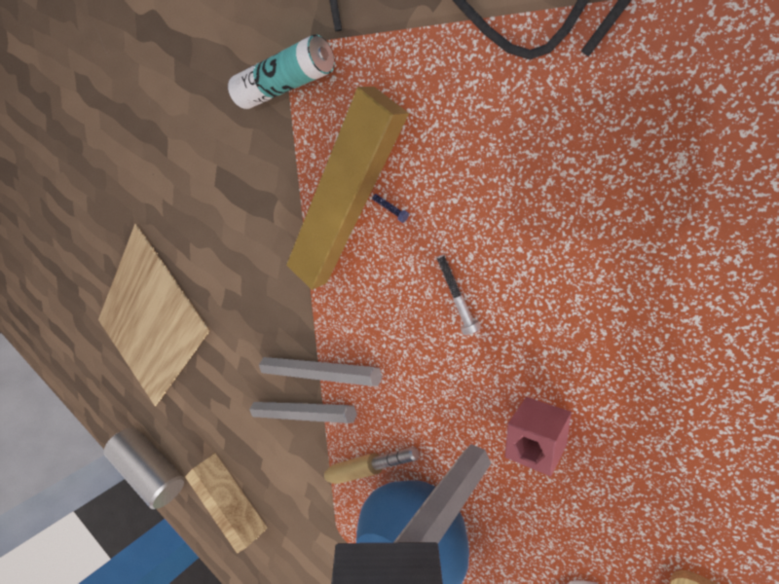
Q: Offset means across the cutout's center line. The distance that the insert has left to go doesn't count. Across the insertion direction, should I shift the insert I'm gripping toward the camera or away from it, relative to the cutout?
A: I should shift it away from the camera.
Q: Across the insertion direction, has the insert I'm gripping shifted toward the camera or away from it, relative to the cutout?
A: It has shifted toward the camera.
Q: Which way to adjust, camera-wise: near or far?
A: Far.
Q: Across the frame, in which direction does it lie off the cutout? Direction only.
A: left
